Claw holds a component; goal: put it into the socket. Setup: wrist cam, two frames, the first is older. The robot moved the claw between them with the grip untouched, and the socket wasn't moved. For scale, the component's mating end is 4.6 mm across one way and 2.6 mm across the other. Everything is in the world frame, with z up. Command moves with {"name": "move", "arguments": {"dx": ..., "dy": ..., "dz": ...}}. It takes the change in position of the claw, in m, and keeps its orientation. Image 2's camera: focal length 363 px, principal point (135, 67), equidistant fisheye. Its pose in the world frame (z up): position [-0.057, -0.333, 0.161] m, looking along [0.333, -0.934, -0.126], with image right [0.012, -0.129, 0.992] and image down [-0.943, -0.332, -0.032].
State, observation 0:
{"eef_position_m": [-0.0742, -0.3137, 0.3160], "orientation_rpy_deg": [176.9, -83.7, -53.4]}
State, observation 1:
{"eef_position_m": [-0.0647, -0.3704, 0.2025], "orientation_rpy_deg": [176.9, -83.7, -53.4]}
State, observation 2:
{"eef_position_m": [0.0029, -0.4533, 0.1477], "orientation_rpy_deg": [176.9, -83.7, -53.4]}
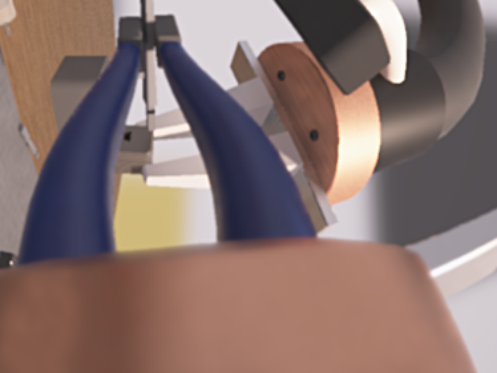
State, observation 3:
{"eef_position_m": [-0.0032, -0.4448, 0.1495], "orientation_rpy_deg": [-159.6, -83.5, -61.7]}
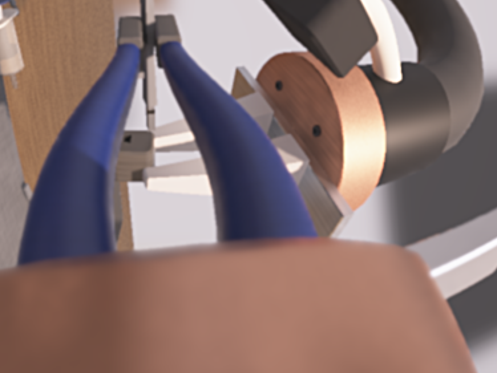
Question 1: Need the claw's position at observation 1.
[-0.0647, -0.3704, 0.2025]
